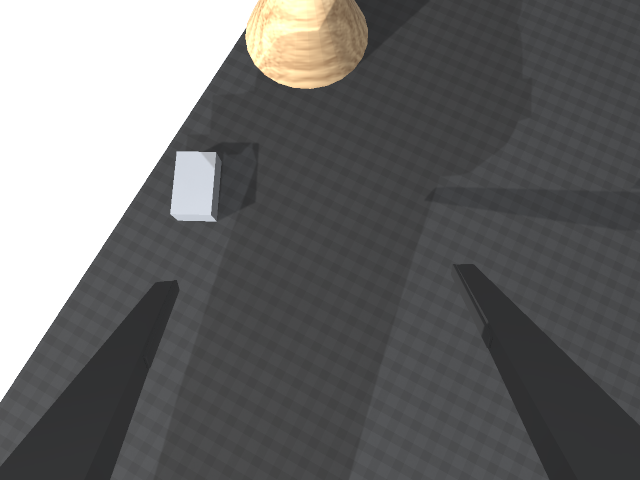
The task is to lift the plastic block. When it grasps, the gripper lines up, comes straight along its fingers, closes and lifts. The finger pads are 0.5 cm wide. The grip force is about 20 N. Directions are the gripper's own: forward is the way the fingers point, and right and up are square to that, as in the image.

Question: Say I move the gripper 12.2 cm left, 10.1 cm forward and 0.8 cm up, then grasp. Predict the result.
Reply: A finger hits the plastic block on the way in.

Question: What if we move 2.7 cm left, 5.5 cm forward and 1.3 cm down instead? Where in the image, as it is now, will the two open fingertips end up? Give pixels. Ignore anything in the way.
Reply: (156, 241) and (364, 229)

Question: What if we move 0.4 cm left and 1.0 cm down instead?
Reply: (175, 305) and (439, 290)

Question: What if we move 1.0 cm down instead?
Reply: (182, 304) and (447, 288)

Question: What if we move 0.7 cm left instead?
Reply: (161, 285) and (434, 270)
